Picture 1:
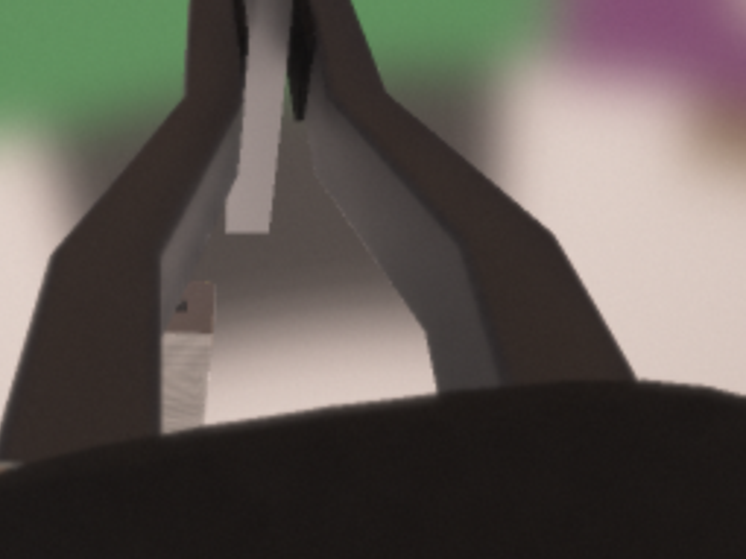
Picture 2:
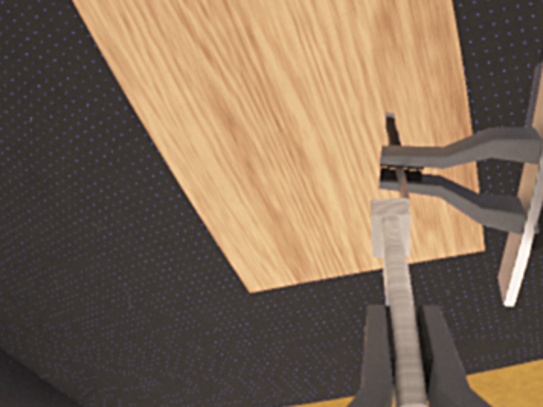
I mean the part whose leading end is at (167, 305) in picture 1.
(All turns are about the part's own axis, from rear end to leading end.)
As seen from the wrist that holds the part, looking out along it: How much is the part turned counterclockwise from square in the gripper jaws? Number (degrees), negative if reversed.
4

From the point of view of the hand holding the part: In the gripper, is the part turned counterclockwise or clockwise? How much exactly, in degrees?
4° counterclockwise
